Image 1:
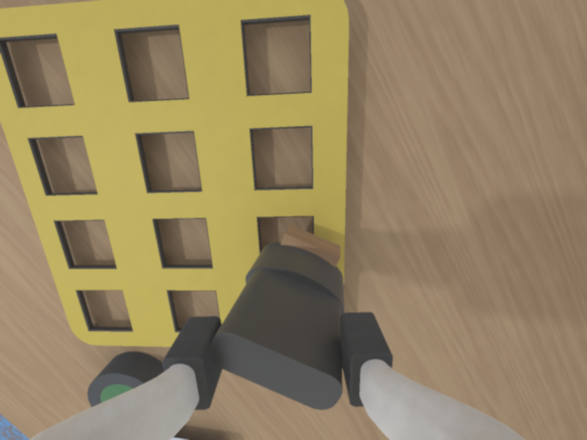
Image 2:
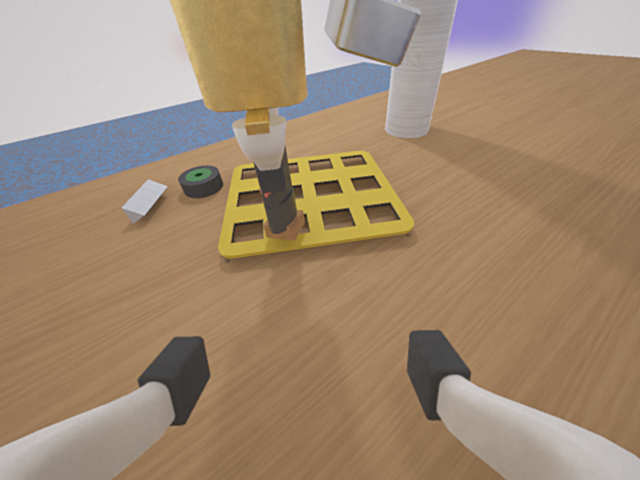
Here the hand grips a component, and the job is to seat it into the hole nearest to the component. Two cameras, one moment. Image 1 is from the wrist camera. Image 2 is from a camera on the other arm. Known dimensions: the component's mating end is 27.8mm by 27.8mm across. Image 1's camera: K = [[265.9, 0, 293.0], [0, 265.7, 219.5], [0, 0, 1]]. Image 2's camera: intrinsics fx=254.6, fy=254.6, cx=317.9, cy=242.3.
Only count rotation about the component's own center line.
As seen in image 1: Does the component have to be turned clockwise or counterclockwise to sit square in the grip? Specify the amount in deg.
counterclockwise, 23 degrees

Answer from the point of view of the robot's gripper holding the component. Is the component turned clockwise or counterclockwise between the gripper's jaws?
clockwise
